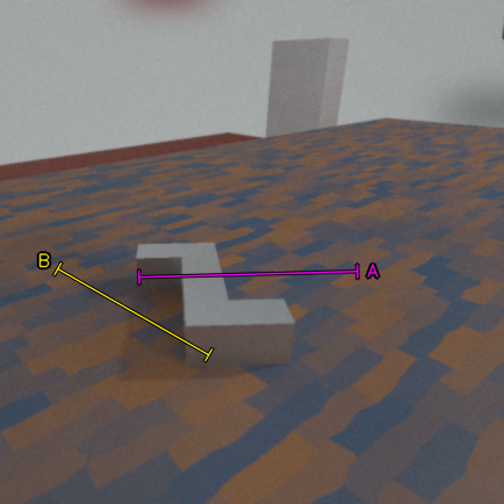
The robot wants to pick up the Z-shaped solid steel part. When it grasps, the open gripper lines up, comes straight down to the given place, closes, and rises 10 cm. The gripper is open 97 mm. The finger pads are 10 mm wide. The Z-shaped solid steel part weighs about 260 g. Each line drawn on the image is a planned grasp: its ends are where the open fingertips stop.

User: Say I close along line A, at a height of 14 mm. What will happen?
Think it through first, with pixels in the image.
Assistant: Open fingertips: [139, 277] and [357, 271]
Way in: clear.
The fingers overlap it by 3 mm from their tips.
Width at the pads: 16 mm
Once gripped, the pads press on it head-on.
Weight: about 260 g
Center of mass: [202, 294], 8 mm horizontally from the middle of where it's gripped
The pads can hold that.
Answer: It's held firmly, and lifts cleanly.
